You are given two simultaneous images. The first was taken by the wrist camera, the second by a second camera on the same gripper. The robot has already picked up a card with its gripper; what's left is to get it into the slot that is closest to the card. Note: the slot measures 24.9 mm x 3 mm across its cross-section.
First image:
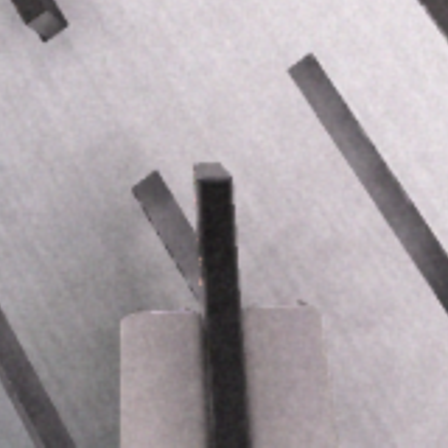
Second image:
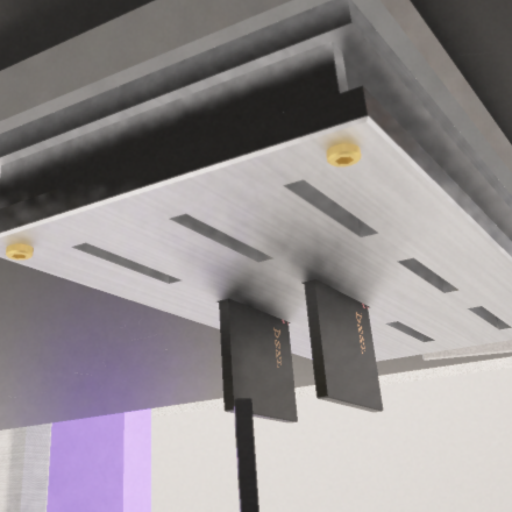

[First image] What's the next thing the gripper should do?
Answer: Roll the card 31° anticlockwise, as seen from its tail end. Move the card 1.0 mm to the right. Then push it straight in.
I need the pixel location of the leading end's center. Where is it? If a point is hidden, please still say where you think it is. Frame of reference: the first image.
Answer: (216, 342)
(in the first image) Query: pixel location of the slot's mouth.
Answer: (221, 308)
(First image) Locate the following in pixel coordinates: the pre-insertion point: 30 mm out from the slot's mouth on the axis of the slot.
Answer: (232, 359)
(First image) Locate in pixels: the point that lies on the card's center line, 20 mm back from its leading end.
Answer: (223, 388)
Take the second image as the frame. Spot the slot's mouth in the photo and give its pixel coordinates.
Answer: (225, 240)
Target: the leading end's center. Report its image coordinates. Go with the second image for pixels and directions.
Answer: (242, 412)
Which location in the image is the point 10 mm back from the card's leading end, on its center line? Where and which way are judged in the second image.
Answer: (247, 497)
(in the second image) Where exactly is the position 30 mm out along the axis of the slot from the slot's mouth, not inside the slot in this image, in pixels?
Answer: (238, 464)
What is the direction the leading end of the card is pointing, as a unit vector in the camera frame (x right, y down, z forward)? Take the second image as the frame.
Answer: [-0.04, -0.86, 0.51]
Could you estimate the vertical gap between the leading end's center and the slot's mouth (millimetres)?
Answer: 23.8
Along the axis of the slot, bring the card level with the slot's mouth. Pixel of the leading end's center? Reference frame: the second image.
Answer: (231, 240)
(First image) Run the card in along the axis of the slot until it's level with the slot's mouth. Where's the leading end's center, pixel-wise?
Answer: (210, 305)
